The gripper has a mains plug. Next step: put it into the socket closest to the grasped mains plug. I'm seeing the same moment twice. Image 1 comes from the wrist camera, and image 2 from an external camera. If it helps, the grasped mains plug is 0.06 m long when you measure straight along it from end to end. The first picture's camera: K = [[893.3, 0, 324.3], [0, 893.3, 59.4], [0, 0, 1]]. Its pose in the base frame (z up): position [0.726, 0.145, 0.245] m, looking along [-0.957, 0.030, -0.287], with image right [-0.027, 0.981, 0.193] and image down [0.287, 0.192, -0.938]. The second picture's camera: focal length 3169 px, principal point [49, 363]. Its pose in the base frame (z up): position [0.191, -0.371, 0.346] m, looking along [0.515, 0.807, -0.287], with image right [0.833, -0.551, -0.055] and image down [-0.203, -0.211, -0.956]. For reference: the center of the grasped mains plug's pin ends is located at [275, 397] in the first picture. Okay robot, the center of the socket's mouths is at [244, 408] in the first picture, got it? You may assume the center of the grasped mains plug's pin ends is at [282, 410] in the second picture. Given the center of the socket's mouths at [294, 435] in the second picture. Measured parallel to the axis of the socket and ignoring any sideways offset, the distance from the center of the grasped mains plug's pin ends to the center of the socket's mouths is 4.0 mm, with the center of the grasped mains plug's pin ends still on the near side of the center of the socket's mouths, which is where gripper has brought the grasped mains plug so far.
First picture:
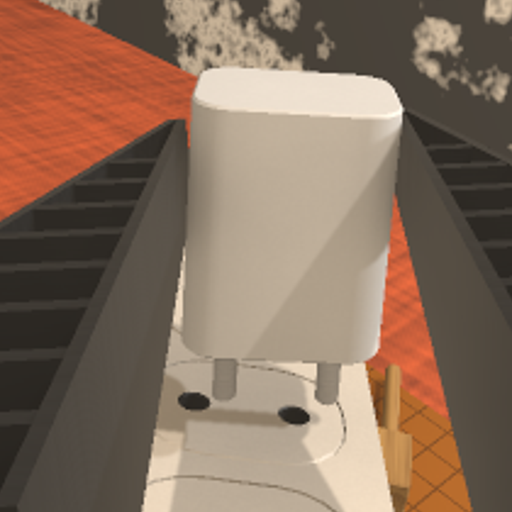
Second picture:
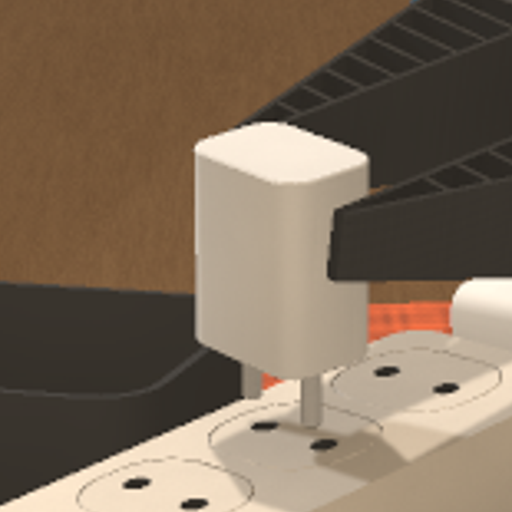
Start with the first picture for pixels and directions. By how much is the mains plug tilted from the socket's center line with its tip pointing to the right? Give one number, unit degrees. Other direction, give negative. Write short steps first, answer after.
Tip at [275, 397]
50 mm back along its center line: [293, 143]
If it were straight, that would be at [325, 141]
The difference has a component of 31.1 px to the left
At about 5.74 px/mm, that's 31.1 / 5.74 = 5.4 mm
Its rear end leans asin(5.4 / 50) = 6° that way, so its tip points to the right
=> +6
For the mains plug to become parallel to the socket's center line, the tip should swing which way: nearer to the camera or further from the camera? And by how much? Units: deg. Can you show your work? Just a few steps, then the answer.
If it were straight, the mains plug would be seen about 59° from end-on
It's seen about 55° from end-on
Its rear end leans 59 - 55 = 4° nearer to the camera, so its tip points further from the camera
=> 4 degrees nearer
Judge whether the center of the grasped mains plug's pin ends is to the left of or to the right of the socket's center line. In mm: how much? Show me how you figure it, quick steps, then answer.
Tip at [275, 397], socket at [244, 408]
Gap along the axis ≈ 4.0 mm
Pushed straight in, it lands at [271, 417]
Its miss has a component of 28.2 px to the right
Scale that way ≈ 5.35 px/mm
Offset = 28.2 / 5.35 = 5.3 mm
=> 5.3 mm right
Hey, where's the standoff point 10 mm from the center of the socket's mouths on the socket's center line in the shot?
[253, 359]
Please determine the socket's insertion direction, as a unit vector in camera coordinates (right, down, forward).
[-0.19, 0.97, 0.18]
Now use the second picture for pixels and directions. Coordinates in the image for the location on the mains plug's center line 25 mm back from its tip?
[281, 304]
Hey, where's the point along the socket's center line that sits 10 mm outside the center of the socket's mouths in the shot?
[288, 392]
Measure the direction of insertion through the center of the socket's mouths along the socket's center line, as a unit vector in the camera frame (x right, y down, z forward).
[0.15, 0.93, 0.35]
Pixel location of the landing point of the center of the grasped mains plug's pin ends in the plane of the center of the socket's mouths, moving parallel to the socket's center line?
[284, 427]
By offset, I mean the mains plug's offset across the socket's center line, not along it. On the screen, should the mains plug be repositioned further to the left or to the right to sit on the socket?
It should be repositioned further to the right.
